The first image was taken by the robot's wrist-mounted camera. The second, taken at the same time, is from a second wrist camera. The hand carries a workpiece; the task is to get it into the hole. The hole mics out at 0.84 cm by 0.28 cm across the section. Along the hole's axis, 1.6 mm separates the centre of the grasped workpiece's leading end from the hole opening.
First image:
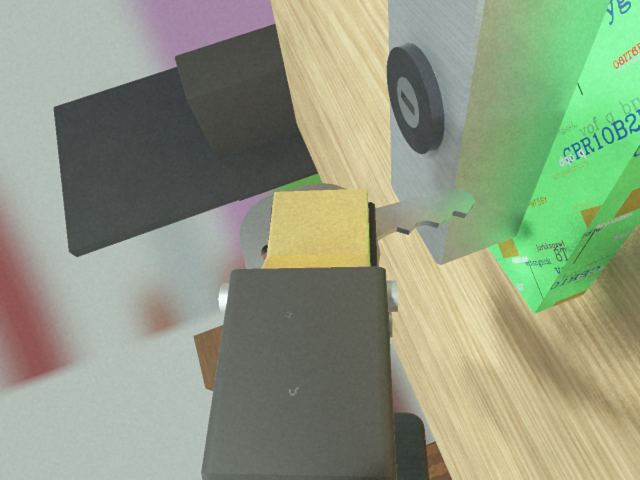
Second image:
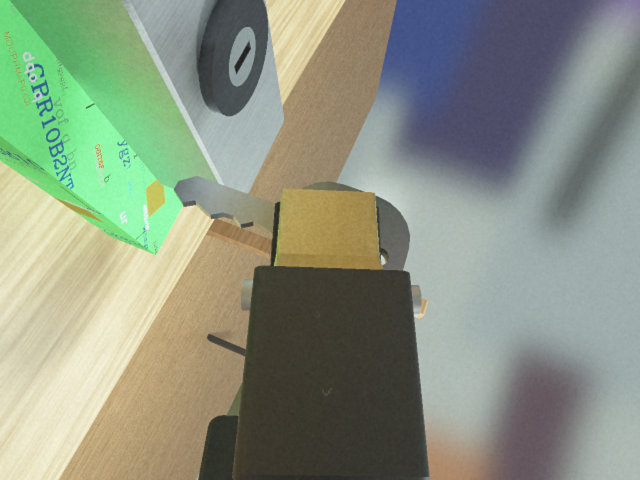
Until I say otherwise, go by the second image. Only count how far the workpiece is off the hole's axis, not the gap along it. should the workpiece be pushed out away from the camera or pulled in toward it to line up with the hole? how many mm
pushed out away from the camera, 17 mm
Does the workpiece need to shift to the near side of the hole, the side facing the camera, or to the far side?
far
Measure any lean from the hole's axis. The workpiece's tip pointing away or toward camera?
toward
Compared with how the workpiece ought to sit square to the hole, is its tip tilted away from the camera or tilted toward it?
Toward it
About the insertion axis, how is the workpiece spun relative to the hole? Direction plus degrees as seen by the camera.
CW 8°
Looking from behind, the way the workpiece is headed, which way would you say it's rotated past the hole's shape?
Clockwise.
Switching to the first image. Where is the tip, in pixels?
x=471, y=200
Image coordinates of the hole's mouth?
x=407, y=102
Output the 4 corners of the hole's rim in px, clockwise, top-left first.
x=401, y=89, x=414, y=107, x=414, y=116, x=401, y=98
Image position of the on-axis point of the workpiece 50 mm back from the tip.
x=252, y=260
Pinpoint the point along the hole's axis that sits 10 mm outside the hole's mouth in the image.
x=373, y=114
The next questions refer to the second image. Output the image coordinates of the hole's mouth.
x=242, y=57
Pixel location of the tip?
x=176, y=187
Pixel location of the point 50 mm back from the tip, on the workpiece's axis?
x=396, y=265
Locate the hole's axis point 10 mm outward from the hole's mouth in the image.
x=280, y=70
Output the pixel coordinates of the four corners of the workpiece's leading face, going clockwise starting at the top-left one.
x=178, y=180, x=180, y=186, x=175, y=194, x=173, y=189
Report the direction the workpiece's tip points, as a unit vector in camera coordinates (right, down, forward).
[-0.94, -0.33, 0.03]
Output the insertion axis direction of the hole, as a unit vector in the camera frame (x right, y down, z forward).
[-0.93, -0.36, 0.11]
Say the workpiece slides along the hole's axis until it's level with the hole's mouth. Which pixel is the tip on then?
x=170, y=185
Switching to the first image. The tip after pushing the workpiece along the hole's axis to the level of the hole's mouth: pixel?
x=478, y=197
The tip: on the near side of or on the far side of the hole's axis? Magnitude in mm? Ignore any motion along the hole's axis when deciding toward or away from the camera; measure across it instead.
Near side, 24 mm
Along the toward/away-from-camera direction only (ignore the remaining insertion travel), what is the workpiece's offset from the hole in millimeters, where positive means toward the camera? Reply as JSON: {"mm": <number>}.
{"mm": 24}
